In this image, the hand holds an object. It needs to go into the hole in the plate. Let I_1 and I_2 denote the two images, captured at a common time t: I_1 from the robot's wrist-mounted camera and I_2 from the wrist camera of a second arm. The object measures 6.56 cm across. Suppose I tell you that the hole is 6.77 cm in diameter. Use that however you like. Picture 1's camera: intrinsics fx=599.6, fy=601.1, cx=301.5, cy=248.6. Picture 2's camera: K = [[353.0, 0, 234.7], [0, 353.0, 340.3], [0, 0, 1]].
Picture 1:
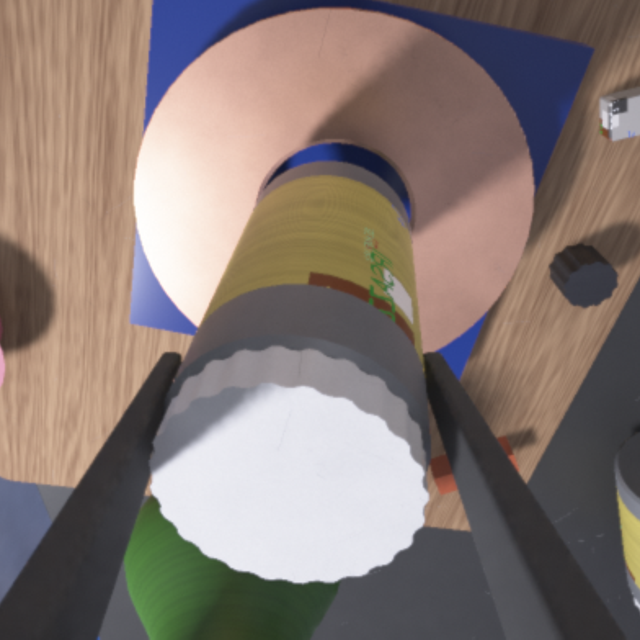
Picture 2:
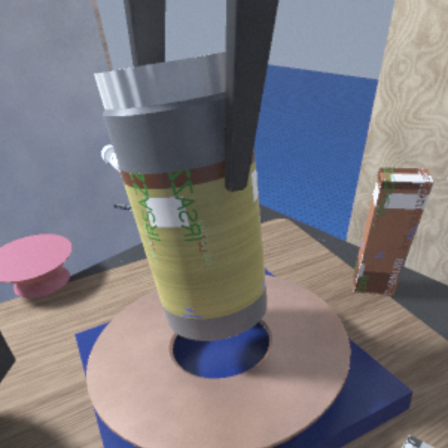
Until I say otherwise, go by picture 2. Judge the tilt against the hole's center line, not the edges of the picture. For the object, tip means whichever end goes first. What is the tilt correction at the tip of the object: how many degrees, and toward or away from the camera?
3° away from the camera

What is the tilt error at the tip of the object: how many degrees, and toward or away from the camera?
3° toward the camera

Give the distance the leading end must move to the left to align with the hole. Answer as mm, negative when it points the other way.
0.9

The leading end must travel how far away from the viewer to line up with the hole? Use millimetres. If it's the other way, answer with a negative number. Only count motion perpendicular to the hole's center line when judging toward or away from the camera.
-3.0

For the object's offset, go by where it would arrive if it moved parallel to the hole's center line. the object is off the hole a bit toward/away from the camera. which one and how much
away, 3.0 mm
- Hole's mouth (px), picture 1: (334, 216)
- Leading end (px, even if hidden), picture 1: (329, 235)
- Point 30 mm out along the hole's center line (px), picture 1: (334, 248)
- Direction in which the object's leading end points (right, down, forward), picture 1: [0.12, -0.46, 0.88]
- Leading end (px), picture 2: (217, 310)
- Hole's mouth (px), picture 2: (220, 340)
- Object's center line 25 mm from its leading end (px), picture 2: (210, 276)
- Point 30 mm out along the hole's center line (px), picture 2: (215, 305)
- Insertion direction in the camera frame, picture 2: [0.09, 0.74, 0.67]
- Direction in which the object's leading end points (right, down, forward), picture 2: [0.13, 0.77, 0.63]
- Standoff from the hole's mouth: 23.6 mm
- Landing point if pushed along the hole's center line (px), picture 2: (221, 337)
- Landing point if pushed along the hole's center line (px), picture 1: (330, 212)
